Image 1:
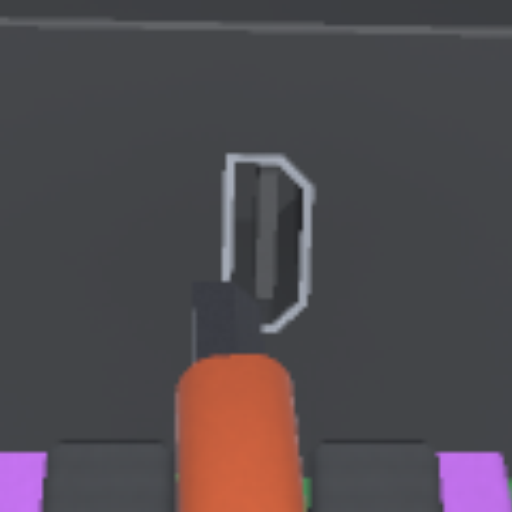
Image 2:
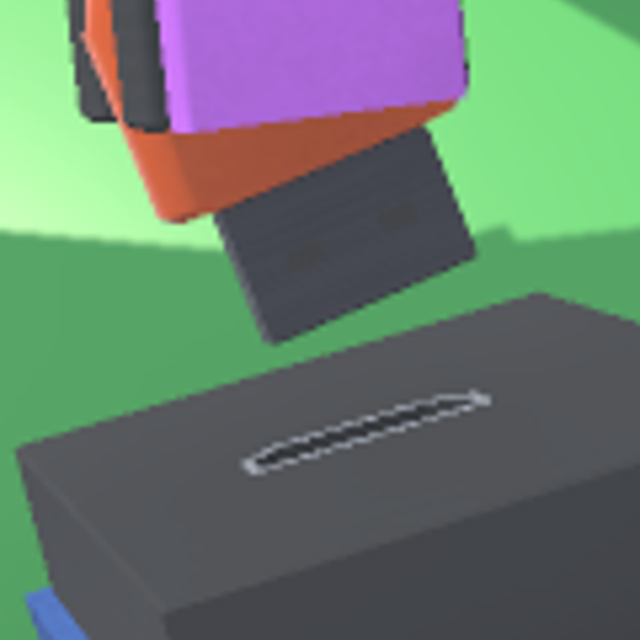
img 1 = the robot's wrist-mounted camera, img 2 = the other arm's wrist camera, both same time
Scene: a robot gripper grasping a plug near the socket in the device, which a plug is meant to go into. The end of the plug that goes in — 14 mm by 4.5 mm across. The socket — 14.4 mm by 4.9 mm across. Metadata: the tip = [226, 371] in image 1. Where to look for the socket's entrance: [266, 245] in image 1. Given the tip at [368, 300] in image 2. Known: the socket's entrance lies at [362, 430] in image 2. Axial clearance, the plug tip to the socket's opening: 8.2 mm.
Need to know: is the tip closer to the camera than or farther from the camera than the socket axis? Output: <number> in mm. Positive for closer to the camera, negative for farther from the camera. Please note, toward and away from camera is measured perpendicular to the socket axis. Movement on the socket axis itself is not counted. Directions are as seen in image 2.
2.2
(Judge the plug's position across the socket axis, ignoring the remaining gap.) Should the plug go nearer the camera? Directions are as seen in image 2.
No
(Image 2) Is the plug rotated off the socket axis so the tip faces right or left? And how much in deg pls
8° right
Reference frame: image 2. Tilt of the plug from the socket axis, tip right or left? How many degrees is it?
8° right
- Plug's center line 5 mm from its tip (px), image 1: [230, 436]
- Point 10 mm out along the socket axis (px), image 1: [268, 375]
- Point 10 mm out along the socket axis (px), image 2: [323, 276]
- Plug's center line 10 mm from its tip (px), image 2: [308, 150]
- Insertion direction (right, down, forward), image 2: [0.24, 0.96, 0.12]
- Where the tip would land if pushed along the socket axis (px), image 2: [401, 427]
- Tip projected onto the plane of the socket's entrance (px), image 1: [228, 265]
